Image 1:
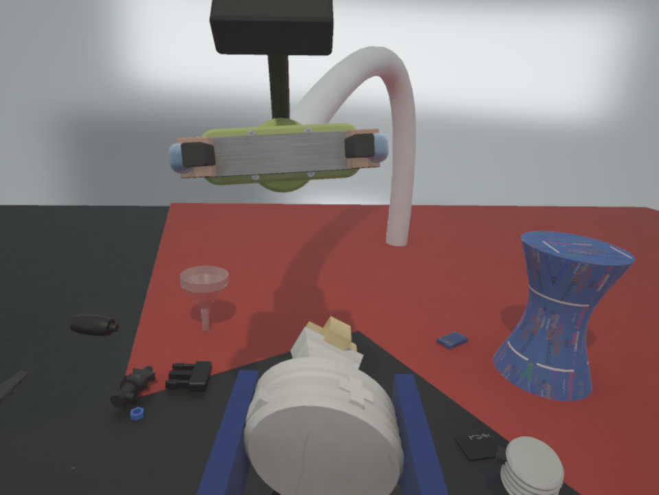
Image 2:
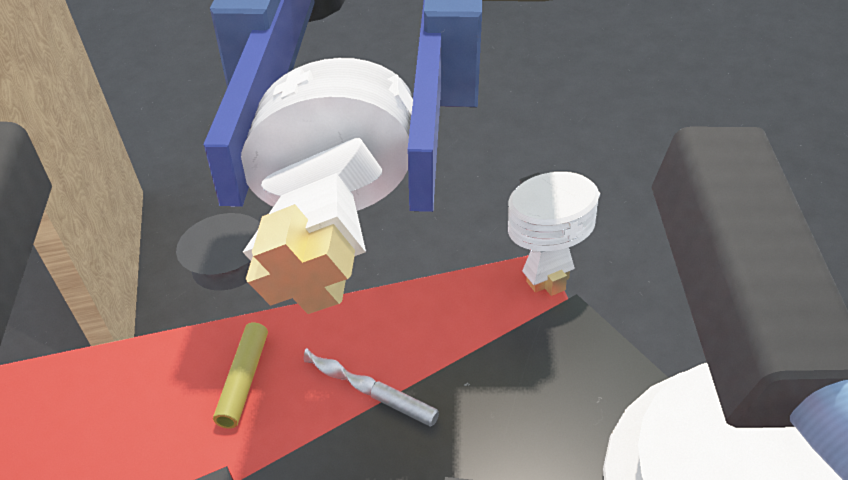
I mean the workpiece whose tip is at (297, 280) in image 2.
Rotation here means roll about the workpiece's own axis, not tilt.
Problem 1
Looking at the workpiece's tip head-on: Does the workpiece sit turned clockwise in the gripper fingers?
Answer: no
